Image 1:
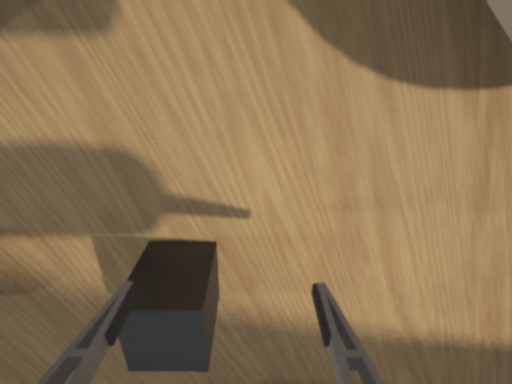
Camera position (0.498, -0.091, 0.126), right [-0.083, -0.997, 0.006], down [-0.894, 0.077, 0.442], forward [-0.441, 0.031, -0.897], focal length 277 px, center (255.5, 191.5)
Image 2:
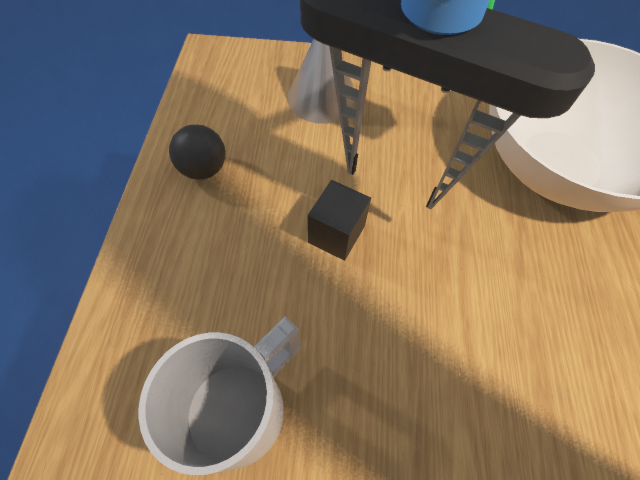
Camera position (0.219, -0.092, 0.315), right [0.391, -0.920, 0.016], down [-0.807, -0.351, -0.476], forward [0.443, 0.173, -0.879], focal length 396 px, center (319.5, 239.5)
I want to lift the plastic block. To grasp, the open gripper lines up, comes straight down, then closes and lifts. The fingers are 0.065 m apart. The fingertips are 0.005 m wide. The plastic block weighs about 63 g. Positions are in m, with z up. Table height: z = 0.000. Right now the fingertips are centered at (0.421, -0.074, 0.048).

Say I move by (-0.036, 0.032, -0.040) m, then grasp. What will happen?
It's held firmly, and lifts cleanly.

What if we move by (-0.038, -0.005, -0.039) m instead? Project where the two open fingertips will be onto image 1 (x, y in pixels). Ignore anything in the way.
(191, 284) and (307, 284)

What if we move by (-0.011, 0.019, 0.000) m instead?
(100, 311) and (264, 311)

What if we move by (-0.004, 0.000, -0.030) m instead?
(164, 247) and (300, 248)

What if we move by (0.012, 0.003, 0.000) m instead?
(120, 261) and (303, 262)

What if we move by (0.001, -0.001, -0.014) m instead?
(152, 258) and (307, 259)
